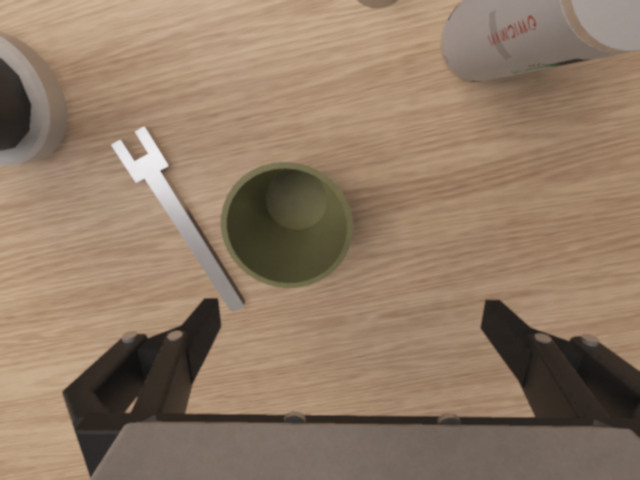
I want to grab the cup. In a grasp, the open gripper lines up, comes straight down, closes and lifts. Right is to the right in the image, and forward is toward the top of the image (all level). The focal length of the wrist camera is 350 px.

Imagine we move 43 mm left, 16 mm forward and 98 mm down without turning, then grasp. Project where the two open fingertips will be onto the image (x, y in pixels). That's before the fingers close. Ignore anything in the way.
(195, 212) and (359, 212)

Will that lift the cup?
Yes.

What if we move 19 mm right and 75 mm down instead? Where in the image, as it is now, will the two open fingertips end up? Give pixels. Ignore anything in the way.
(284, 247) and (462, 248)

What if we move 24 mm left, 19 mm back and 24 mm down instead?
(190, 319) and (408, 320)

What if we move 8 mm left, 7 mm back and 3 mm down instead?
(205, 322) and (459, 324)

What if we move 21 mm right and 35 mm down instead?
(280, 276) and (495, 277)
